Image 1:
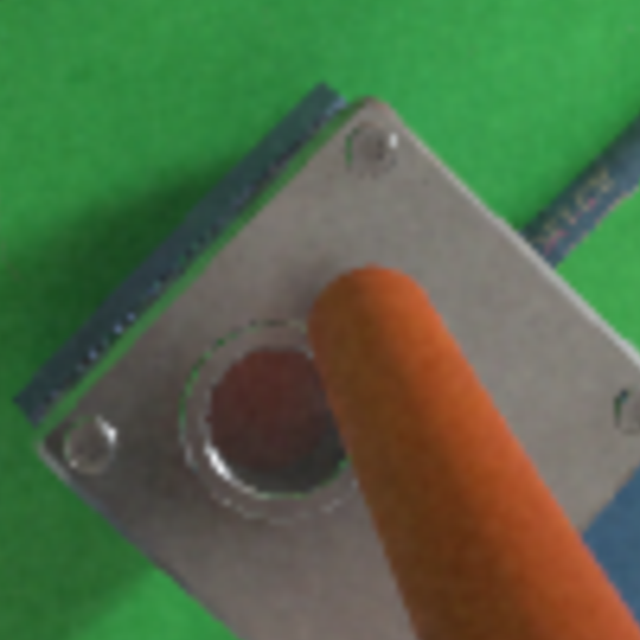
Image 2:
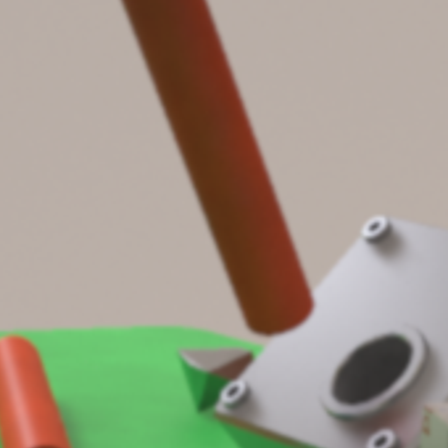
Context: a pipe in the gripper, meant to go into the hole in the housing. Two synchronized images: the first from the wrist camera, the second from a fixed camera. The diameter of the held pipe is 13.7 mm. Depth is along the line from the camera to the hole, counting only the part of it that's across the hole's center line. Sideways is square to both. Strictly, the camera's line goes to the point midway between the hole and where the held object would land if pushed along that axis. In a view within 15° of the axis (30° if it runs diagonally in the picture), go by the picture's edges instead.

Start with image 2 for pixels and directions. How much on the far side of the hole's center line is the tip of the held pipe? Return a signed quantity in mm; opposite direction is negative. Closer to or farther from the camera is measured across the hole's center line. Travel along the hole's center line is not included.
12
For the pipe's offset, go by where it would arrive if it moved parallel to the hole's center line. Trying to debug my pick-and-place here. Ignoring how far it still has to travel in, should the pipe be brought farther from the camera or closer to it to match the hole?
Closer
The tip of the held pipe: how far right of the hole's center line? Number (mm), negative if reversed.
-7
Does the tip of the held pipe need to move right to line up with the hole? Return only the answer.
Yes
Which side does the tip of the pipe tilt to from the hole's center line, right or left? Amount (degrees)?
13.8 degrees left
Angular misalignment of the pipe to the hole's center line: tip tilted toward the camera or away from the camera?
Away
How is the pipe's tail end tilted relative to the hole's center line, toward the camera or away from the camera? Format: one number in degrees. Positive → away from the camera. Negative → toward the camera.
-6.8
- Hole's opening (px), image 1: [281, 422]
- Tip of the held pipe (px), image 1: [371, 328]
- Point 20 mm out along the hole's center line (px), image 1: [301, 445]
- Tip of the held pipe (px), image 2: [279, 311]
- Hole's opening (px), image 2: [371, 369]
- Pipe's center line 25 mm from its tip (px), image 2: [241, 207]
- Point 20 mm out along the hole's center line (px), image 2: [316, 296]
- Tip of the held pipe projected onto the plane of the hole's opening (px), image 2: [319, 363]
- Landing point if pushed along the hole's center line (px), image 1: [351, 320]
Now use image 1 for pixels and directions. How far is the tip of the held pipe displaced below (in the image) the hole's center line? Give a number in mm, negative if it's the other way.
-12
